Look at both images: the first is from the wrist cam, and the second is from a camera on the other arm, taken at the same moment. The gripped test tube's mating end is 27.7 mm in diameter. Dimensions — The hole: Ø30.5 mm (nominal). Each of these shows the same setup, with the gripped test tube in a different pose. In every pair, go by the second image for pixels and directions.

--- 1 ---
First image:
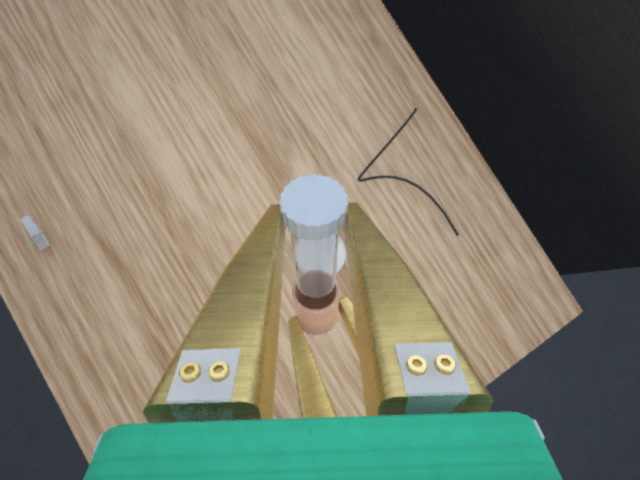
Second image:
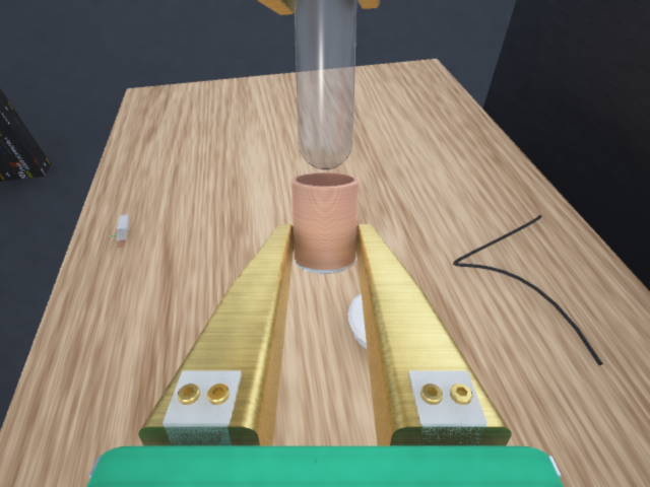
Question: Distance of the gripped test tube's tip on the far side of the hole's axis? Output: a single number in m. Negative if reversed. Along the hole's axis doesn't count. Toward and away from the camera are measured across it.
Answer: -0.0002
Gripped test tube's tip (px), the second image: (325, 168)

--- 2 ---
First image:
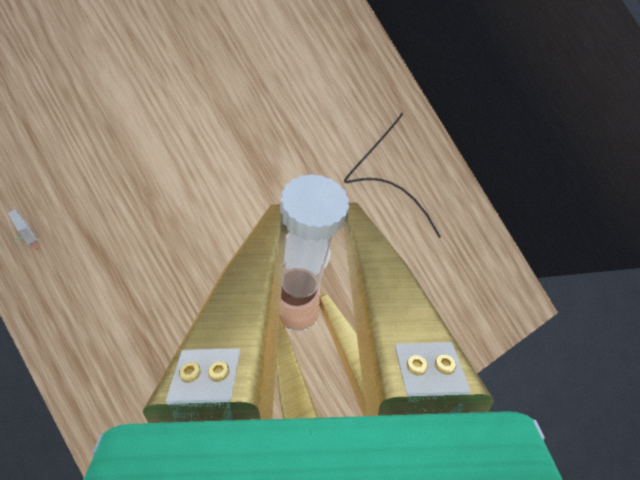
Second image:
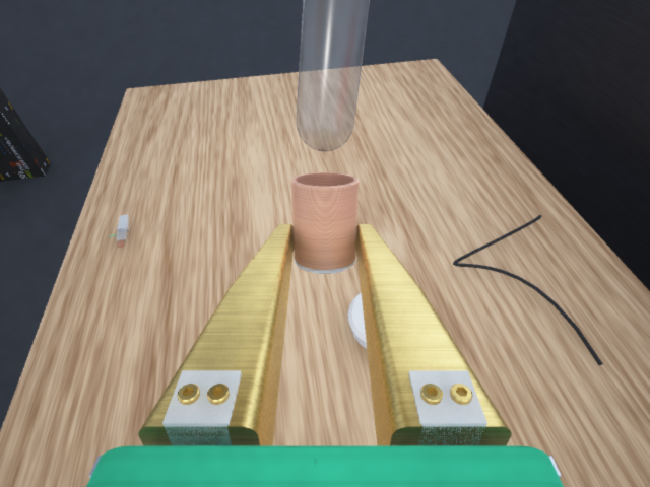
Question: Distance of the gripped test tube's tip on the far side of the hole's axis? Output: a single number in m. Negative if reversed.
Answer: -0.0073
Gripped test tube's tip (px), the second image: (322, 150)

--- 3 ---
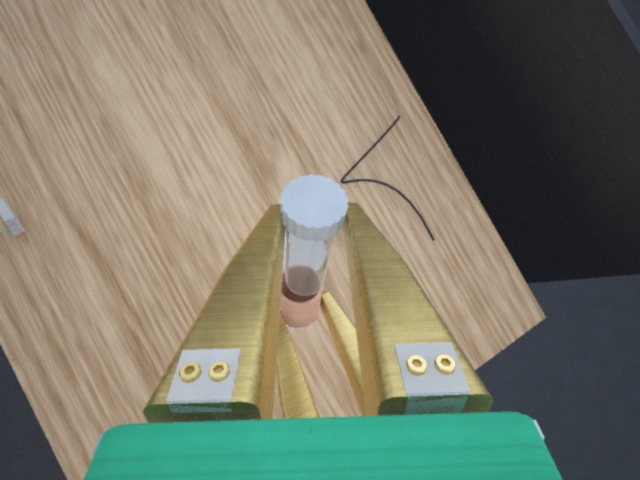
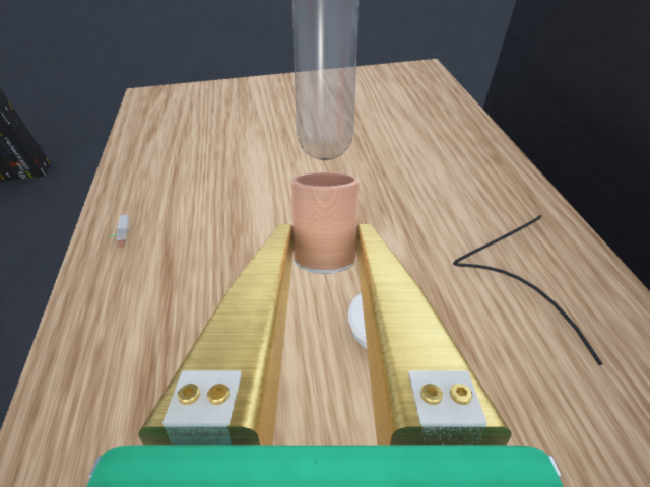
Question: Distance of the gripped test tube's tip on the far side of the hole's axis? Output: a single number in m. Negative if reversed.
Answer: -0.0070
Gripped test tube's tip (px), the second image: (324, 159)

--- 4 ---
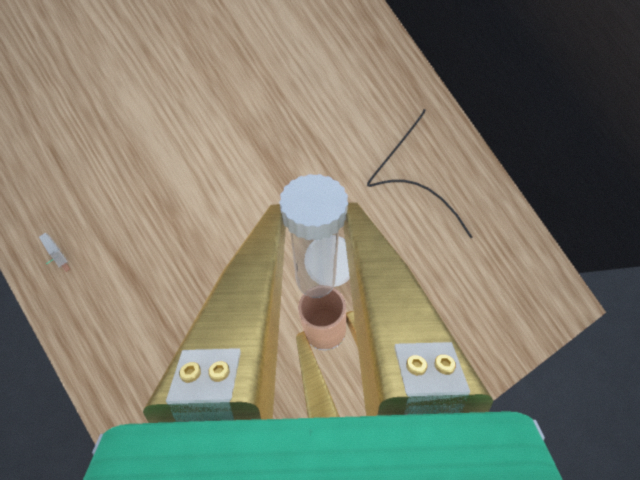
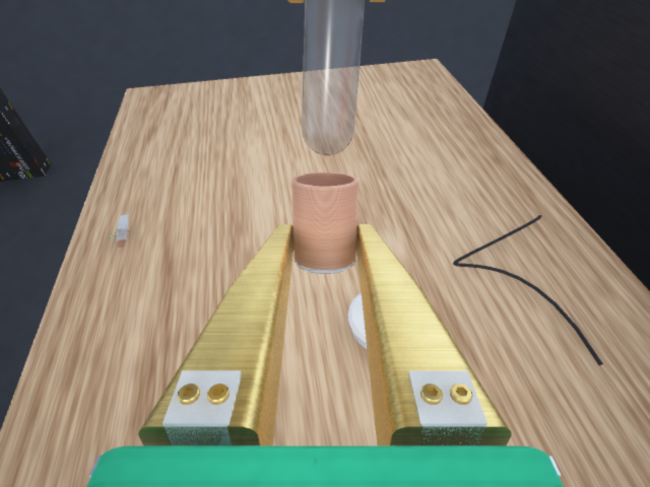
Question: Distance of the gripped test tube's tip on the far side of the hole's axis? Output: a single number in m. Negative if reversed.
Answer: 0.0109
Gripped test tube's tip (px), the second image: (326, 154)

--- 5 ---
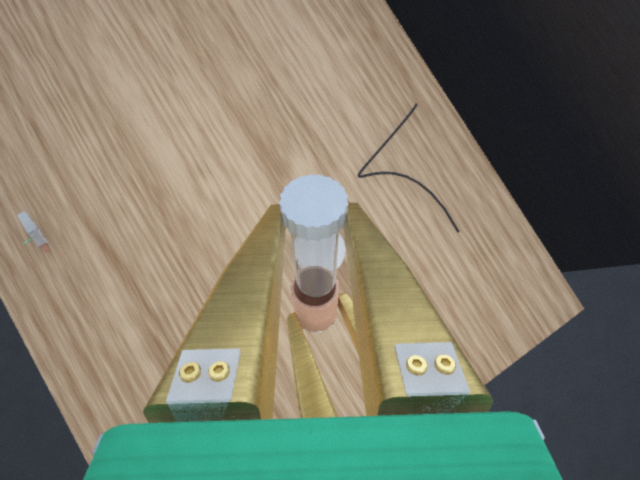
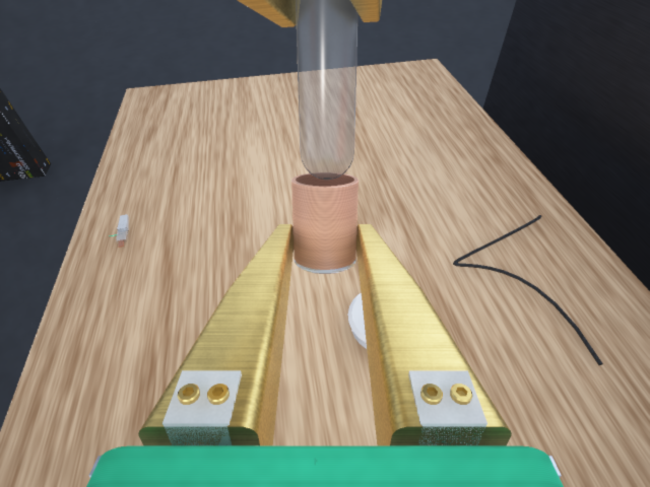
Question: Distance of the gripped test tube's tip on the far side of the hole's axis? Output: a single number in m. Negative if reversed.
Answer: 0.0001
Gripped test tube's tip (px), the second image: (327, 178)
